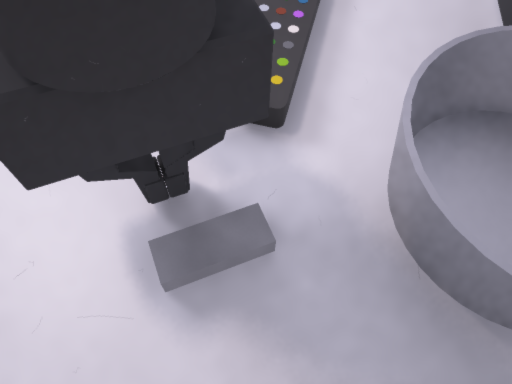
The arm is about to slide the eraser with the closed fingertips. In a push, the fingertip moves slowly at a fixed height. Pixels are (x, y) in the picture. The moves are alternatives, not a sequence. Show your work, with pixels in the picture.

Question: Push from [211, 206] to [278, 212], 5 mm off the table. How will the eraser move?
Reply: Center of mass: [213, 246]
Looking along the push, its line passes 22 mm left of the center of mass.
Pushing on the left turns it clockwise.
Answer: It slides, and turns clockwise by about 15° (seen from above).

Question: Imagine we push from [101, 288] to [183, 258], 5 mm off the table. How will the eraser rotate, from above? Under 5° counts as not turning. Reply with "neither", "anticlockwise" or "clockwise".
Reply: Center of mass: [213, 246]
The line of the push goes through the center of mass.
That leaves almost no lever to turn it.
Answer: neither
